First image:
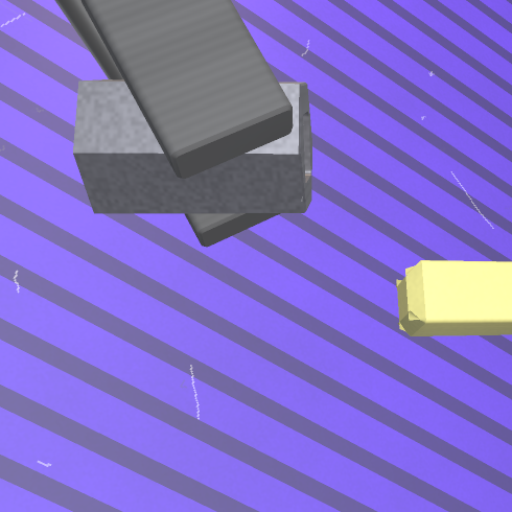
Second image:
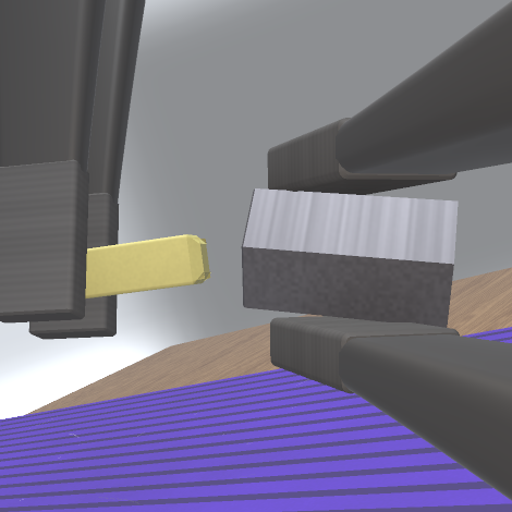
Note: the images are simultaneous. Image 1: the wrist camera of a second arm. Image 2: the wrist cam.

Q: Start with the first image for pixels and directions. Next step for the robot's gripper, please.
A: Swing the held hex adapter's back end 12.6 degrees closer to the camera, pivoting on its leading end. Roll it 31.6 degrees counterclockwise, as seen from its back end. Shift the held hex adapter 22.3 mm down in the image and 8.9 mm closer to the camera. Then push it straight on.
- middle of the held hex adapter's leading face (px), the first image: (307, 146)
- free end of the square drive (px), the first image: (402, 299)
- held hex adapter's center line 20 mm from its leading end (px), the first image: (170, 145)
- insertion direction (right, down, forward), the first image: [0.95, 0.00, 0.32]
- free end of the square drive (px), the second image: (205, 258)
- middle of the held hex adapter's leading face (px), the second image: (254, 249)
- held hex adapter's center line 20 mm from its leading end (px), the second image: (382, 259)
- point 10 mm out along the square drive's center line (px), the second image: (256, 250)
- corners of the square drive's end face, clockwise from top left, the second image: (198, 237), (206, 238), (211, 277), (203, 278)
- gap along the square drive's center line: 13.1 mm
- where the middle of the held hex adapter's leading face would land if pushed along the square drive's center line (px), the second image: (175, 260)
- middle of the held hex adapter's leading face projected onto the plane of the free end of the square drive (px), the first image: (391, 151)
